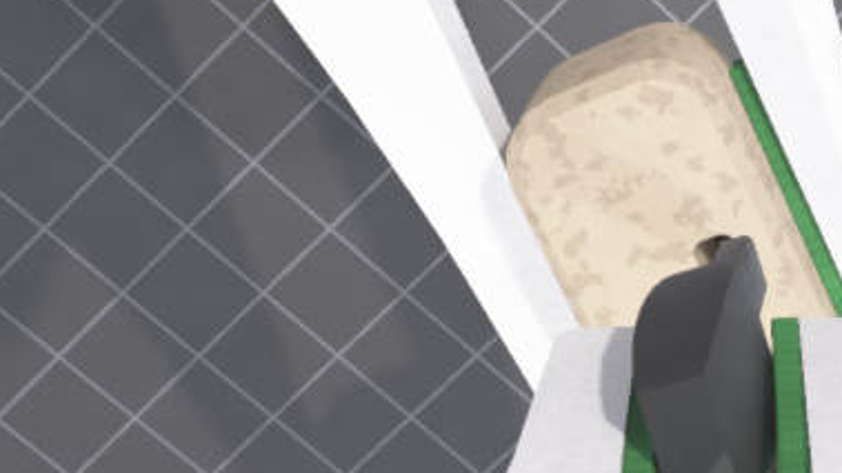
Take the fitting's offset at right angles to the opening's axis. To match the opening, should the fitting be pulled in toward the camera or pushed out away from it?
Pushed out
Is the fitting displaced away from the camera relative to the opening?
No
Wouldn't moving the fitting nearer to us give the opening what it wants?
No
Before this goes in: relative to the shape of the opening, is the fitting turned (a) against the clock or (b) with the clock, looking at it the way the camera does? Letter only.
b
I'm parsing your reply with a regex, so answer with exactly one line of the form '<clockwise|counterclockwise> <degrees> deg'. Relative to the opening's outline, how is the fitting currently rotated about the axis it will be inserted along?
clockwise 7 deg
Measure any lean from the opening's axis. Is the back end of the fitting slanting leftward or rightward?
It slants leftward.
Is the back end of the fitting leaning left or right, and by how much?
Left, 4°
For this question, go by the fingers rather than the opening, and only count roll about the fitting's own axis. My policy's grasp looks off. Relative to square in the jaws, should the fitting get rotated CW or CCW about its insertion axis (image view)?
CW
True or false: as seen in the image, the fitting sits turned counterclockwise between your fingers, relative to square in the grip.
True
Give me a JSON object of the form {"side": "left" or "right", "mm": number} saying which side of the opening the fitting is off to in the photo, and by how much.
{"side": "right", "mm": 1.8}
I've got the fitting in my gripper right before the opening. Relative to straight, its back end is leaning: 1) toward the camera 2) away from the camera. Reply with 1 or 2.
1
